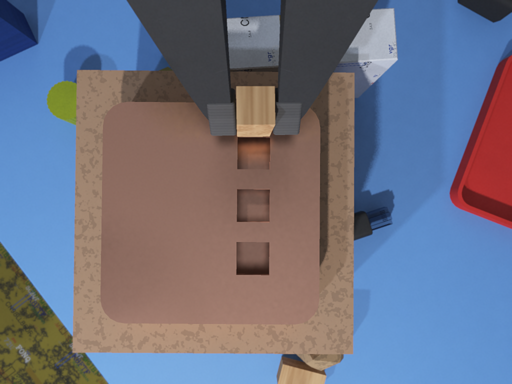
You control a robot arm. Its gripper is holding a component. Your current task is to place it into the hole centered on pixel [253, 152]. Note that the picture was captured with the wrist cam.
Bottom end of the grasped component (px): (253, 120)
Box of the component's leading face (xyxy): [236, 104, 269, 136]
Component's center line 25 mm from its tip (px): (255, 107)
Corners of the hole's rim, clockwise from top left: (237, 136), (270, 136), (270, 169), (237, 169)
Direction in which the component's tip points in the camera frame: [-0.04, 0.01, 1.00]

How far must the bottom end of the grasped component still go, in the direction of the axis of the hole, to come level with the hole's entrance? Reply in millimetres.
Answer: Hard to tell when looking along the axis: about 0 to 17 mm. A side view would settle it.
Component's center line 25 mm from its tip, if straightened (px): (253, 107)
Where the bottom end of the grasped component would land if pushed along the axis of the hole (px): (253, 120)

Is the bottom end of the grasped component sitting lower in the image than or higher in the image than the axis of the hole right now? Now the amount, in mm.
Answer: Higher, 13.6 mm

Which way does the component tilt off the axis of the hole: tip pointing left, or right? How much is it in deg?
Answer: Left, 2 degrees

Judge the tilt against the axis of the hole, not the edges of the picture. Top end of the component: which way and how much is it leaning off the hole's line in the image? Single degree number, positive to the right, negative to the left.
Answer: 2°

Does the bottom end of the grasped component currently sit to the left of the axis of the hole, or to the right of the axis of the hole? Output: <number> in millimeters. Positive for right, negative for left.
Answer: -0.3
